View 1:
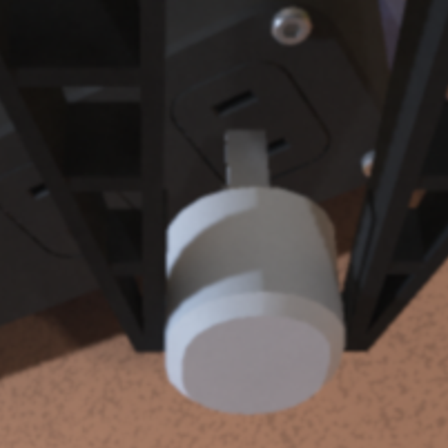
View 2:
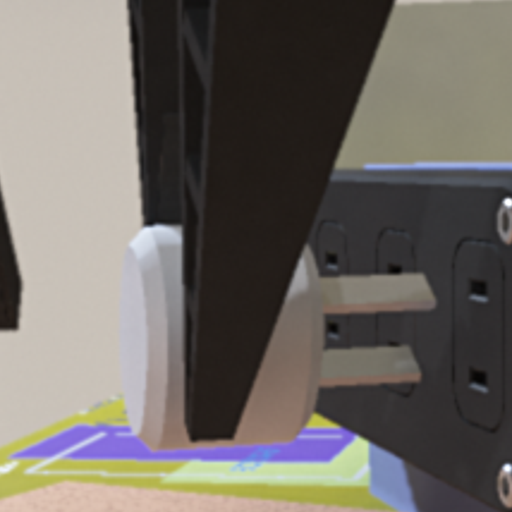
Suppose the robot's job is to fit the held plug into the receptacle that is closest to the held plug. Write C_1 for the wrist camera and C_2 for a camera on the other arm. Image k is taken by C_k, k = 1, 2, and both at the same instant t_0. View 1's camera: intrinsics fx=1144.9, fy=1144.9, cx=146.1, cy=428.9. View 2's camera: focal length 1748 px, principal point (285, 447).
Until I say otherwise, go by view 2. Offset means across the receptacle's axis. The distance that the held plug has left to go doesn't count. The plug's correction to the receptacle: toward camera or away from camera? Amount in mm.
Toward camera, 1.4 mm.
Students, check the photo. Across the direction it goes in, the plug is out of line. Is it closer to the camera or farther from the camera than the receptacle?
Farther
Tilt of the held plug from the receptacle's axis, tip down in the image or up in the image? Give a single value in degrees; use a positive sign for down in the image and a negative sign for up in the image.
0.0
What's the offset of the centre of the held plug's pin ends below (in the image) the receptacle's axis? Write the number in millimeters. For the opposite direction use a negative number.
-1.3
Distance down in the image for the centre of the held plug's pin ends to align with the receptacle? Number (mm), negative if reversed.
1.3
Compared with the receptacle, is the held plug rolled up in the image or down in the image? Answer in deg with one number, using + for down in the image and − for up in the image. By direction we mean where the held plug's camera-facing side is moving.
31.6
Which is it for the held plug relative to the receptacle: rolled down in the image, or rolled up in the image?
Down
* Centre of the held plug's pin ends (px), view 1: (242, 159)
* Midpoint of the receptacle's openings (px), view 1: (251, 127)
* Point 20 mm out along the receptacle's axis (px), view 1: (257, 218)
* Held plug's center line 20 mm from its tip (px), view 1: (248, 254)
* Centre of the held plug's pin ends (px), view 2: (423, 327)
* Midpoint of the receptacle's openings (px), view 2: (477, 334)
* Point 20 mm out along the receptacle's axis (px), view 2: (341, 341)
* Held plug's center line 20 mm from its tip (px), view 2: (286, 334)
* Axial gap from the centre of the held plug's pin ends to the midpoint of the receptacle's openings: 7.5 mm
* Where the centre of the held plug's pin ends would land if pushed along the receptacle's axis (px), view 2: (473, 325)
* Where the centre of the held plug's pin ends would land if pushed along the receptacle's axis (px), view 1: (240, 126)
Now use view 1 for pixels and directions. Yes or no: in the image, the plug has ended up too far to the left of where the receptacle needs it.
Yes
